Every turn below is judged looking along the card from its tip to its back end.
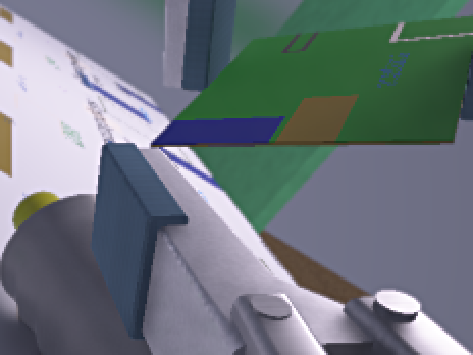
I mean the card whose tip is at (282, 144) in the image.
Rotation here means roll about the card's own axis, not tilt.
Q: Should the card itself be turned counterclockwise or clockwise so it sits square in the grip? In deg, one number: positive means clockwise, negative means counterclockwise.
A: 11.2

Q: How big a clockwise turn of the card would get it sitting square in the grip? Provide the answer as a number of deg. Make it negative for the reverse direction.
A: 11.2
